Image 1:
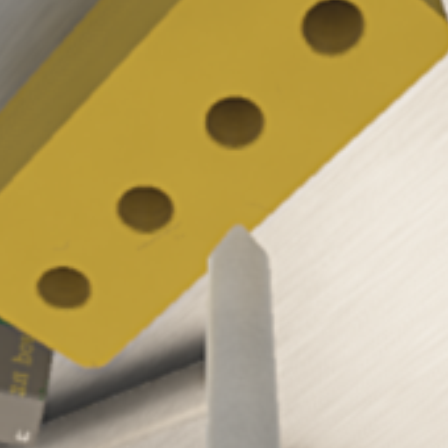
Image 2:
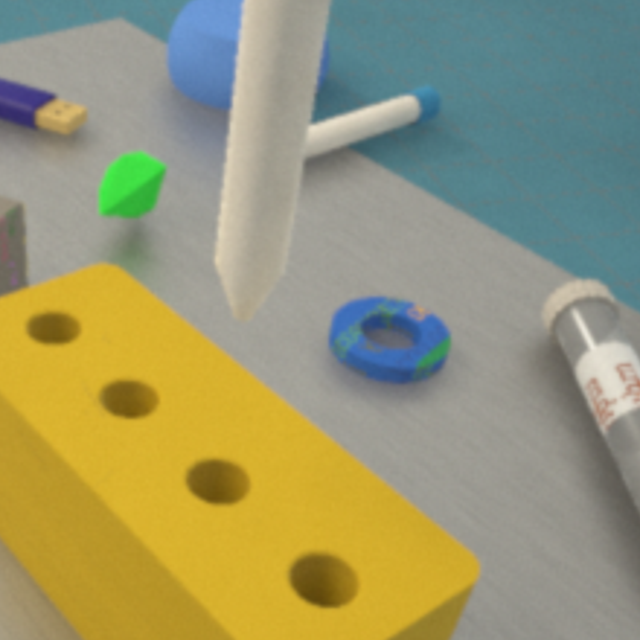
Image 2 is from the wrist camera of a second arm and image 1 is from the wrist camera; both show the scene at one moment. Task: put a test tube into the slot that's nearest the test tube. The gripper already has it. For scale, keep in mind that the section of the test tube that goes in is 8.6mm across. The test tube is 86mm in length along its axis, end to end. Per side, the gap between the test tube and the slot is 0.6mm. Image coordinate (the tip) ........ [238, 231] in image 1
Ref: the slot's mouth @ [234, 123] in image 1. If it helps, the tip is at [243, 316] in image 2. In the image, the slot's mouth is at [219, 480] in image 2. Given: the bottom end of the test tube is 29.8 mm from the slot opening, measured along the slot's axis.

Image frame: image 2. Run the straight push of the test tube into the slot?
Yes. It's lined up and straight, so slide it straight in.
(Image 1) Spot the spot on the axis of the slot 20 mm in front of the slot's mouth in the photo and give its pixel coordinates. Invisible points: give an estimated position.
[236, 193]
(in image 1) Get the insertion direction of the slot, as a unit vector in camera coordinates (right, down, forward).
[0.01, -0.55, 0.83]
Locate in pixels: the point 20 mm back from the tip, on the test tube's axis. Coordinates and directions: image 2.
[263, 170]
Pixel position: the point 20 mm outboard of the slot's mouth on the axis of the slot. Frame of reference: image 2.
[233, 375]
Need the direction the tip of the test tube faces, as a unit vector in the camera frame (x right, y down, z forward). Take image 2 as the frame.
[-0.04, 0.70, 0.71]
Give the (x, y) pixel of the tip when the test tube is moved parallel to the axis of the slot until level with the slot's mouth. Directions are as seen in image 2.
[220, 481]
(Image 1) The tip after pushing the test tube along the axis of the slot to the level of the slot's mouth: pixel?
[235, 122]
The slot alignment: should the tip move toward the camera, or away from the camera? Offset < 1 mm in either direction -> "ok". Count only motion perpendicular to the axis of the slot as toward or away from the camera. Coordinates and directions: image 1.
ok
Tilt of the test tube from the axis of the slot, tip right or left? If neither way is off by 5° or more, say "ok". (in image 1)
ok
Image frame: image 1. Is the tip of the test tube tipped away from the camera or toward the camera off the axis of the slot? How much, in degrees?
0°
